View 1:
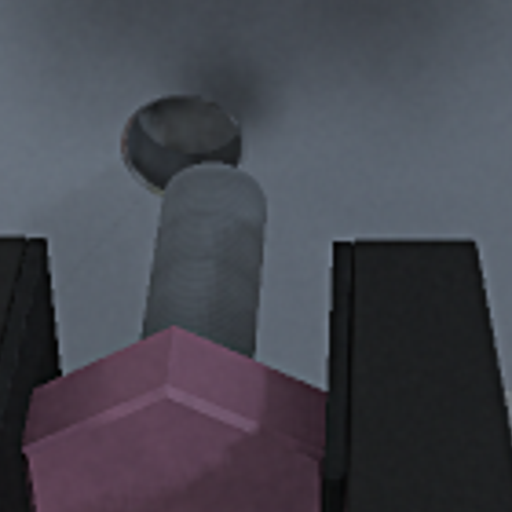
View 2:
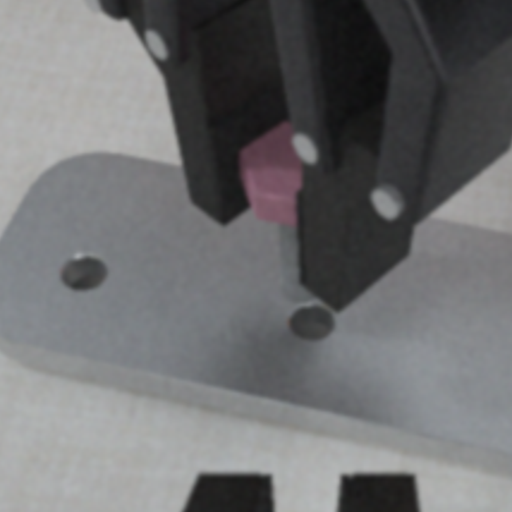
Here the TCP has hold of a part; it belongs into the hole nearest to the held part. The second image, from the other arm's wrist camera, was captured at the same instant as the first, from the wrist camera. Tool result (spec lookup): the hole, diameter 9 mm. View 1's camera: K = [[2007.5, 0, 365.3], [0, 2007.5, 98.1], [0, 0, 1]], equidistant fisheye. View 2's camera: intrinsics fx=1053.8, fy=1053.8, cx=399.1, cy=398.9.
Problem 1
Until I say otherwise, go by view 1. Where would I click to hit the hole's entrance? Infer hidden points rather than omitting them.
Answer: [183, 149]
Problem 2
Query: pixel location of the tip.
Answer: [214, 205]
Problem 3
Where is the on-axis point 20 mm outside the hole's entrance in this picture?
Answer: [159, 304]
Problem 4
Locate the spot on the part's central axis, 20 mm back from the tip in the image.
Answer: [193, 383]
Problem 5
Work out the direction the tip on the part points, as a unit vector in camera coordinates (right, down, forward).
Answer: [0.01, -0.55, 0.84]
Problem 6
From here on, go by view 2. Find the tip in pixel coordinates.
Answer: [301, 288]
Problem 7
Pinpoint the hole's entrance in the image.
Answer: [312, 321]
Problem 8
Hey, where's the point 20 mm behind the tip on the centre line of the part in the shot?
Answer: [300, 215]
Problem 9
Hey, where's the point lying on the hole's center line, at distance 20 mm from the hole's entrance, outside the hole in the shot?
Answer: [310, 254]
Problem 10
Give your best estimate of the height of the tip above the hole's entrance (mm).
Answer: 7.5
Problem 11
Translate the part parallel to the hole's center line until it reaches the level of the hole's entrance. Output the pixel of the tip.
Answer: [302, 312]
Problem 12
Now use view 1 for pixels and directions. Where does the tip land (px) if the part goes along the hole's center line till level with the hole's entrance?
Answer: [221, 151]
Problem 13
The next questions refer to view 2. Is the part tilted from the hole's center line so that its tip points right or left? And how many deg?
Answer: 1.6 degrees left
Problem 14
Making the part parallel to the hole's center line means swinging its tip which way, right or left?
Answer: right
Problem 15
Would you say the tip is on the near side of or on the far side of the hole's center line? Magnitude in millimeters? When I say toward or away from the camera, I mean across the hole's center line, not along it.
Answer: 2.3 mm to the far side
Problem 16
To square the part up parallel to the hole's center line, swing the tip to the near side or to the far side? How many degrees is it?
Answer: 1.5 degrees to the far side
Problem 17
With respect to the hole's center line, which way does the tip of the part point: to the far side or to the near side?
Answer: near side
